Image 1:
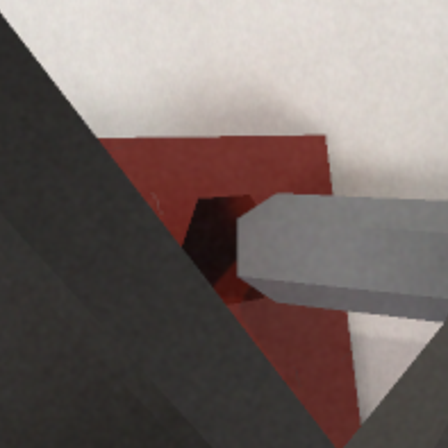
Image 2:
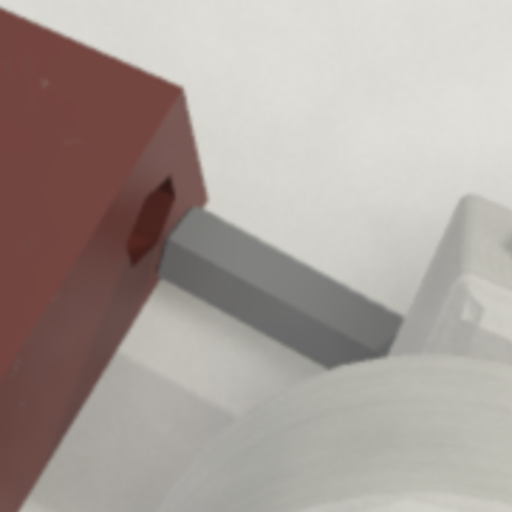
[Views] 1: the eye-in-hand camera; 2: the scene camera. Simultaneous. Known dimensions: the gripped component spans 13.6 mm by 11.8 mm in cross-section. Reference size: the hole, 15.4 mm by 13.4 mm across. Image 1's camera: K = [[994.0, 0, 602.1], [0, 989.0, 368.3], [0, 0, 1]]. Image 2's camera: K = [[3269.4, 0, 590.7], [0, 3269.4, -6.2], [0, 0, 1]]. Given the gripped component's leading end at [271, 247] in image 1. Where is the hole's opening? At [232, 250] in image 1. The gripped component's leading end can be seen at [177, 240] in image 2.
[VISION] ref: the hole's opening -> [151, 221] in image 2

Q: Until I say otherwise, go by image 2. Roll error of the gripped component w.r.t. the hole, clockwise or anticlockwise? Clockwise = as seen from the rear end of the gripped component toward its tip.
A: Anticlockwise
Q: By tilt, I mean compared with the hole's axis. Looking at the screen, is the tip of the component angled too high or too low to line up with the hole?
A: Too high
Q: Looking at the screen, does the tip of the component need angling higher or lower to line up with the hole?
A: Lower
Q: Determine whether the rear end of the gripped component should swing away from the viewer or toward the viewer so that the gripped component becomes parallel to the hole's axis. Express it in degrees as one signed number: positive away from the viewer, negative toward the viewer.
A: +1
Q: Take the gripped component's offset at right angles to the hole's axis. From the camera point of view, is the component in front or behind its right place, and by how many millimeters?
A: Behind, 2.4 mm
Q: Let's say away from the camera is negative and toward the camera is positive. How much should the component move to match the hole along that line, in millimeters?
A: +2.4 mm
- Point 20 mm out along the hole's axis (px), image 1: [345, 247]
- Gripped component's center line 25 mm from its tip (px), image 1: [423, 260]
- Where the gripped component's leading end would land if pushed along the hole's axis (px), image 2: [153, 229]
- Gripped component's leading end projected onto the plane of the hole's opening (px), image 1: [248, 248]
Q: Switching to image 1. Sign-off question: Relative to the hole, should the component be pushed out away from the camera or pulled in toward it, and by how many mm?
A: In toward the camera, 2.6 mm
